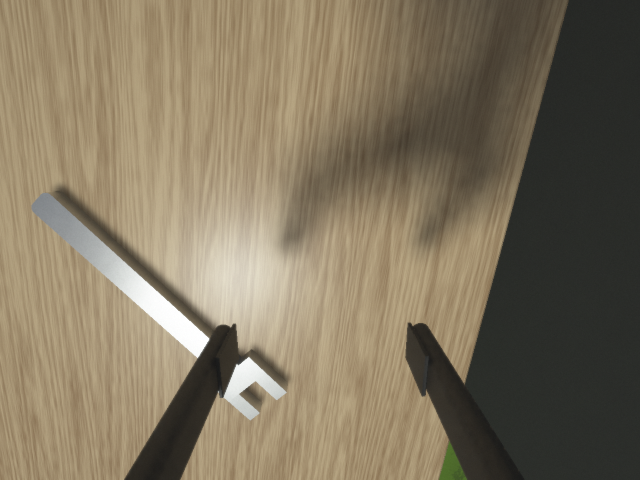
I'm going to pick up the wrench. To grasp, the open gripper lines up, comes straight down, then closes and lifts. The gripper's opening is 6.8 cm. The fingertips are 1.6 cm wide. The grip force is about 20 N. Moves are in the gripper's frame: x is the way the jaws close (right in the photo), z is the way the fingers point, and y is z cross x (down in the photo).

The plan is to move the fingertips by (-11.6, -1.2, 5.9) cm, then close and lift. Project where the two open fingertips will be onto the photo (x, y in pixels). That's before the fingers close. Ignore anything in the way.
(60, 266) and (178, 265)

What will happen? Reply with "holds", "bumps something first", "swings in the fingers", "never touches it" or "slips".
holds

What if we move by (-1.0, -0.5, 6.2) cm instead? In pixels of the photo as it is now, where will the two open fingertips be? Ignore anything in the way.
(246, 273) and (362, 272)

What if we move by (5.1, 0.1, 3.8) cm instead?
(354, 300) and (485, 299)
